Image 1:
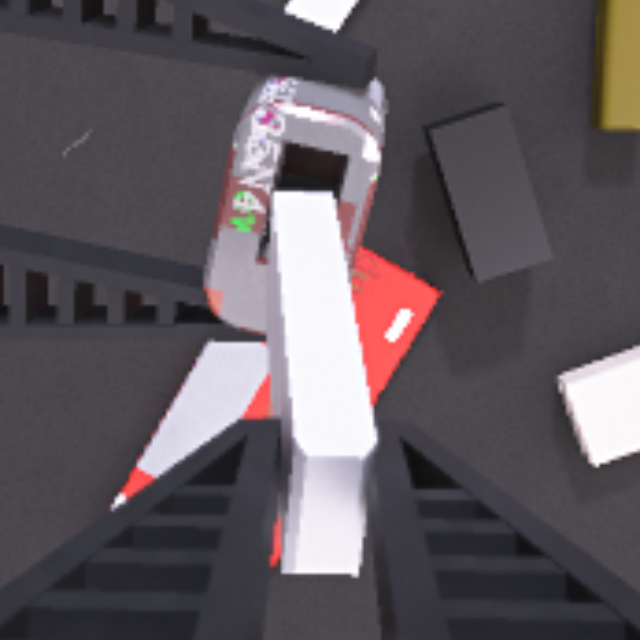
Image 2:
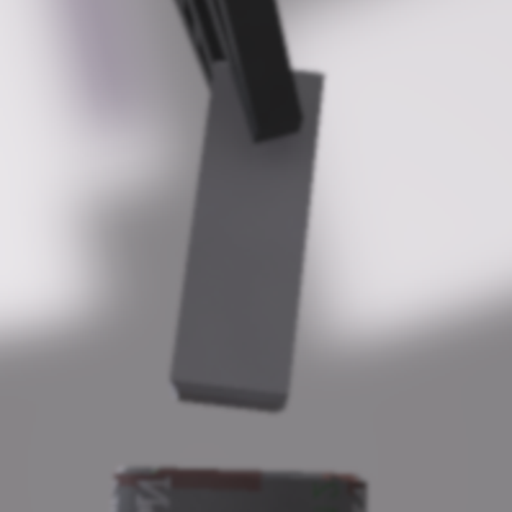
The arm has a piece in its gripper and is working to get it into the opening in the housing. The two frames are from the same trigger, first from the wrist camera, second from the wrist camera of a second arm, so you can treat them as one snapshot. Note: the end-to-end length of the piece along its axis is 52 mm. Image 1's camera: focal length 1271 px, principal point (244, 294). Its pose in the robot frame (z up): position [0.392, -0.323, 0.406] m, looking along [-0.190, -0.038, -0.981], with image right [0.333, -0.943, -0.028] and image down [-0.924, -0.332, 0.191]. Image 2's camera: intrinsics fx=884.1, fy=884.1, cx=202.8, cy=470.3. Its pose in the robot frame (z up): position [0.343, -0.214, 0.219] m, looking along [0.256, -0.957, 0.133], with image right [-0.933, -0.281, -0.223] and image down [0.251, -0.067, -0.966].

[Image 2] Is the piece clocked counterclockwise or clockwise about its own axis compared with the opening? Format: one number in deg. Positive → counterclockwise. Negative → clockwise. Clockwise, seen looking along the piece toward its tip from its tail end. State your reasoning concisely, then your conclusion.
Across its tip, its midline runs from (177, 396) to (278, 408)
Matched to the opening, that would run from (178, 398) to (278, 406)
So it's rolled about 8° counterclockwise
Final answer: 8

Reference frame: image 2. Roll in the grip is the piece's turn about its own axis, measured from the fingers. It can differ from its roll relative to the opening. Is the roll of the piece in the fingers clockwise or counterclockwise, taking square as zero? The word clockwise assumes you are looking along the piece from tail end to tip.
Clockwise

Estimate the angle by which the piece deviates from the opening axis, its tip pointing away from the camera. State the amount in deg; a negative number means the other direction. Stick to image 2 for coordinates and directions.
-9

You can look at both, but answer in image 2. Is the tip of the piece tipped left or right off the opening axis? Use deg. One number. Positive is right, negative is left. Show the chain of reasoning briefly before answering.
Tip at (227, 402)
30 mm back along its center line: (252, 209)
If it were straight, that would be at (235, 194)
The difference has a component of 17.7 px right
At about 6.85 px/mm, that's 17.7 / 6.85 = 2.6 mm
Its tail end leans asin(2.6 / 30) = 5° that way, so its tip points left
Final answer: -5
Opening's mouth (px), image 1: (301, 210)
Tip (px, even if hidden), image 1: (297, 246)
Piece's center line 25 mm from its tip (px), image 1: (309, 354)
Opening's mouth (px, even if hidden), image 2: (219, 472)
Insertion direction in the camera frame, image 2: [-0.04, 1.00, -0.04]
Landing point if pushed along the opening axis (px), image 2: (225, 472)
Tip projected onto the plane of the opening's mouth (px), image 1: (304, 216)
